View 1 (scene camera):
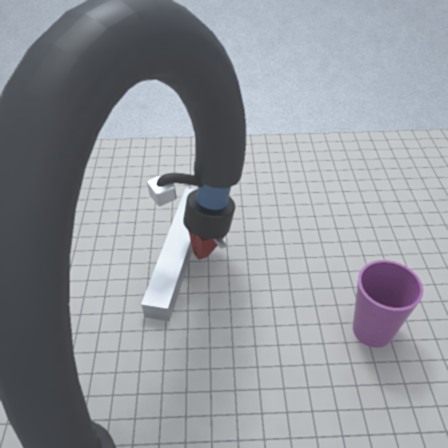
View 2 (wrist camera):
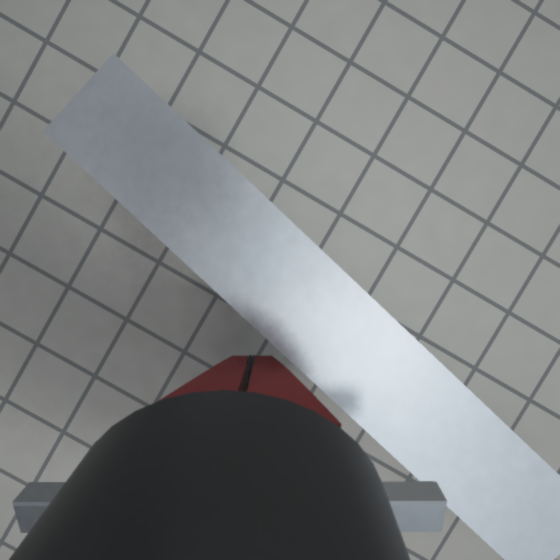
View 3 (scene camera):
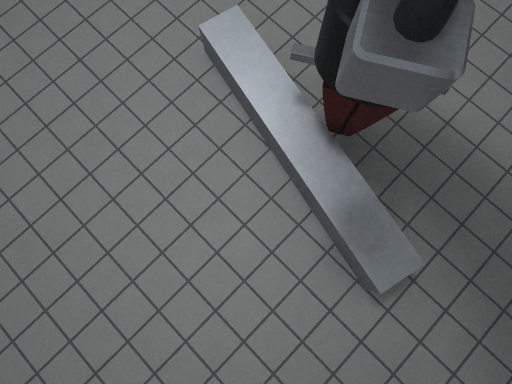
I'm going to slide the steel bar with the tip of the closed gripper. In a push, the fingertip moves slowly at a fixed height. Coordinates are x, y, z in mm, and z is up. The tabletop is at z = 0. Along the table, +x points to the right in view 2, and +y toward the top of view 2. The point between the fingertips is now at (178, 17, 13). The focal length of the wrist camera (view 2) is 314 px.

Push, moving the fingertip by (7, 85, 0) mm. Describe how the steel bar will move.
It slides, and turns clockwise by about 25° (seen from above).

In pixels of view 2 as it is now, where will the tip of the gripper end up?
(269, 164)

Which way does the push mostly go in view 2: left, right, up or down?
up

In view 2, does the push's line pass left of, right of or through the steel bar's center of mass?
Left of it
